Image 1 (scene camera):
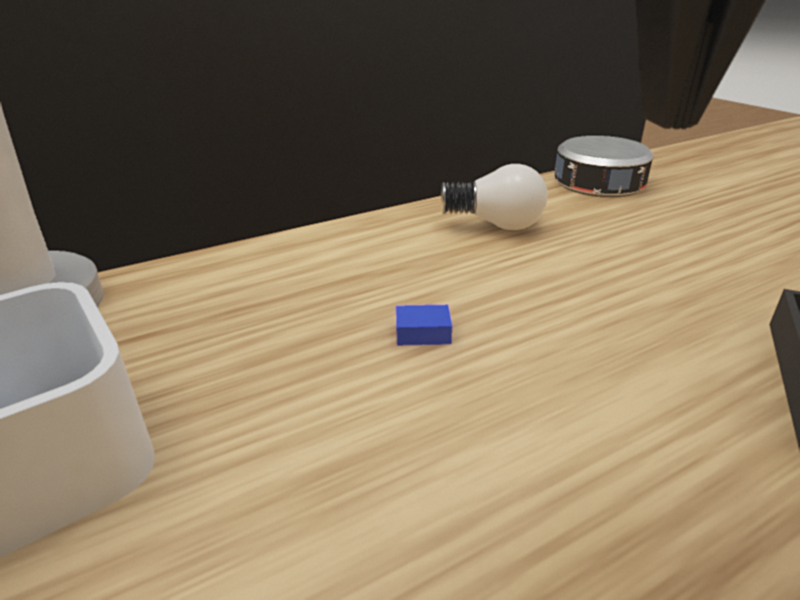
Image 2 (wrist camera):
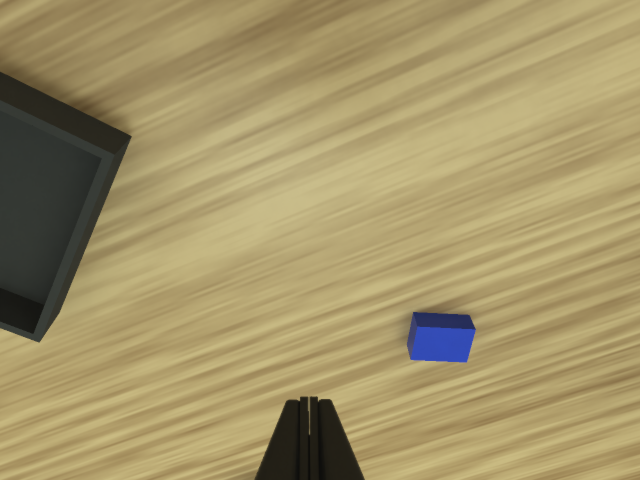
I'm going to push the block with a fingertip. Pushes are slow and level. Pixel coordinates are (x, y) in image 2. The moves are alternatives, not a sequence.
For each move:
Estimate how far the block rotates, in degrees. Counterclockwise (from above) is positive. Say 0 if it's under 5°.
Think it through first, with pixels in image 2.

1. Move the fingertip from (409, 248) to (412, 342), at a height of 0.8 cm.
Center of mass: (440, 337)
Looking along the push, its line passes 1.5 cm right of the center of mass.
Pushing on the right turns it counterclockwise.
Answer: 53

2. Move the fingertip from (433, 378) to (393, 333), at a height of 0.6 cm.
Center of mass: (440, 337)
Looking along the push, its line passes 1.9 cm left of the center of mass.
Pushing on the left turns it clockwise.
Answer: -41

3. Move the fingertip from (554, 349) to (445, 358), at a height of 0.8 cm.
Center of mass: (440, 337)
Looking along the push, its line passes 1.3 cm left of the center of mass.
Pushing on the left turns it clockwise.
Answer: -24

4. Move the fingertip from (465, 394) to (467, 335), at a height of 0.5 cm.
Center of mass: (440, 337)
Looking along the push, its line passes 1.5 cm right of the center of mass.
Pushing on the right turns it counterclockwise.
Answer: 50

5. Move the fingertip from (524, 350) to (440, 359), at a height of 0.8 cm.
Center of mass: (440, 337)
Looking along the push, its line passes 1.4 cm left of the center of mass.
Pushing on the left turns it clockwise.
Answer: -31
